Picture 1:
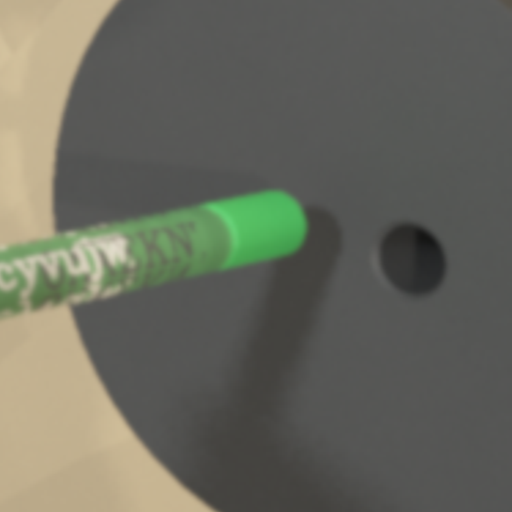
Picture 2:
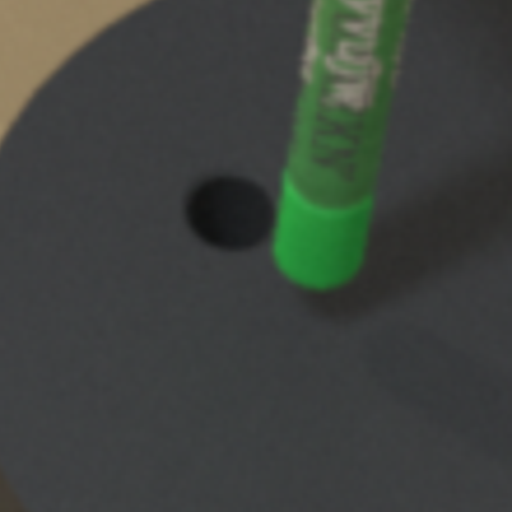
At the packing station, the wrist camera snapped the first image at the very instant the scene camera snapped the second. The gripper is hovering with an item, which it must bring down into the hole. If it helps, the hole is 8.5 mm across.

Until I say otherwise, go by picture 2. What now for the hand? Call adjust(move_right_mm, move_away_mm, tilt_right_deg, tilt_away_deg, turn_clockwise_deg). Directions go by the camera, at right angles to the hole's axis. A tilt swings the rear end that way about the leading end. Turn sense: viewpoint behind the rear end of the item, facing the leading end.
adjust(-8.7, 8.3, 1, -2, 0)
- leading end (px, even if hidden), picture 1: x=282, y=221
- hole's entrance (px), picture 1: x=407, y=260
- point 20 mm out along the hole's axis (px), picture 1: x=282, y=286
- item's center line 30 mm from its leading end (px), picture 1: x=96, y=262
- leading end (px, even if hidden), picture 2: x=317, y=257
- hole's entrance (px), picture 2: x=232, y=209
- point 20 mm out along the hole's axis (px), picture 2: x=255, y=88
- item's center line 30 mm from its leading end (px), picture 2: x=351, y=60
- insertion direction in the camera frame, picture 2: [-0.03, 0.52, 0.86]
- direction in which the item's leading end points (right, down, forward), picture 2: [-0.01, 0.54, 0.84]
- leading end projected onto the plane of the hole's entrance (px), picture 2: x=307, y=300
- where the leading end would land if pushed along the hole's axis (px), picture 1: x=324, y=214
